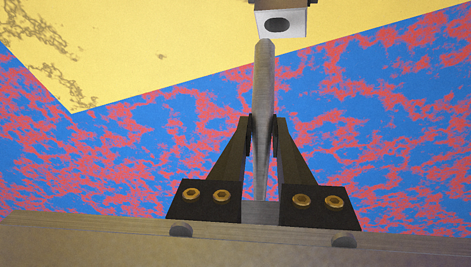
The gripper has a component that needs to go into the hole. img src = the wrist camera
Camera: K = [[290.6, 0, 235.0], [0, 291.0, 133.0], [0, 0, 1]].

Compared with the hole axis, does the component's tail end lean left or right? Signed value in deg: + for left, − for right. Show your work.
Leading end at (265, 41)
50 mm back along its center line: (262, 120)
If it were straight, that would be at (256, 122)
The difference has a component of 5.7 px right
At about 2.03 px/mm, that's 5.7 / 2.03 = 2.8 mm
Its tail end leans asin(2.8 / 50) = 3° that way, so its leading end points left
Answer: -3

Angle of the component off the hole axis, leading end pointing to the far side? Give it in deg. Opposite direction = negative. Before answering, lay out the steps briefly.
If it were straight, the component would be seen about 51° from end-on
It's seen about 48° from end-on
Its tail end leans 51 - 48 = 3° to the near side, so its leading end points to the far side
Answer: 3

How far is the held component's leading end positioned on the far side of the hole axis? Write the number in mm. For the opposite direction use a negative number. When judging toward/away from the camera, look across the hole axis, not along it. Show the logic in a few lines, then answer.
Leading end at (265, 41), hole at (276, 25)
Gap along the axis ≈ 11.3 mm
Pushed straight in, it lands at (266, 25)
Its miss has a component of 1.0 px to the far side
Scale that way ≈ 1.26 px/mm
Offset = 1.0 / 1.26 = 0.8 mm
Answer: 0.8

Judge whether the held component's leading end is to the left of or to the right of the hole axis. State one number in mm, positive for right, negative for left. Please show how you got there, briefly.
Leading end at (265, 41), hole at (276, 25)
Gap along the axis ≈ 11.3 mm
Pushed straight in, it lands at (266, 25)
Its miss has a component of 10.2 px left
Scale that way ≈ 1.75 px/mm
Offset = 10.2 / 1.75 = 5.8 mm
Answer: -5.8
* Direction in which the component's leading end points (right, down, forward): [0.07, -0.91, 0.42]
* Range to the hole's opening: 17.8 cm
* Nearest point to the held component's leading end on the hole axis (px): (275, 41)
